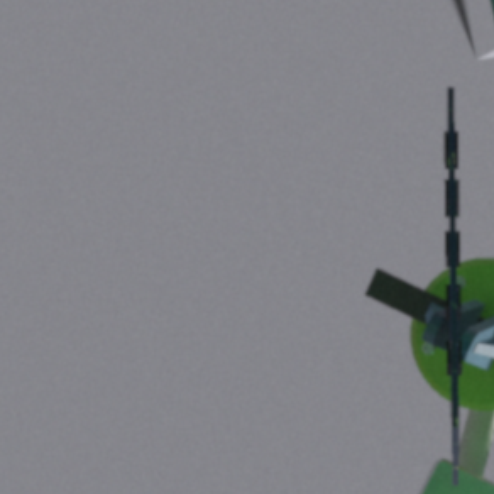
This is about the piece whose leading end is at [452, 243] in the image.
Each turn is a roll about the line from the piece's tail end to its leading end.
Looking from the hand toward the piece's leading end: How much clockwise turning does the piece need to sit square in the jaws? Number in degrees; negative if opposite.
-28
